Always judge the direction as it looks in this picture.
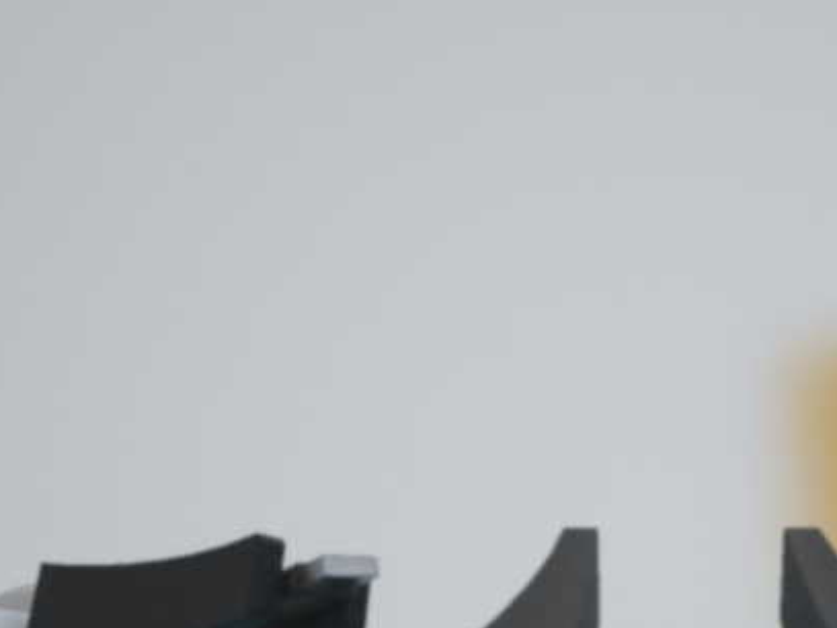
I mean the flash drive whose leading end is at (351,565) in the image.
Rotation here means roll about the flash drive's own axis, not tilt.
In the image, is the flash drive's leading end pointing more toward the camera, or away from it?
Toward
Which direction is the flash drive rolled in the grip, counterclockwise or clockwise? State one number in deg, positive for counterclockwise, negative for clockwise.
+12
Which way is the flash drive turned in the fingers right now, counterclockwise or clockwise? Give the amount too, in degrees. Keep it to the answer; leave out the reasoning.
Counterclockwise, 12°
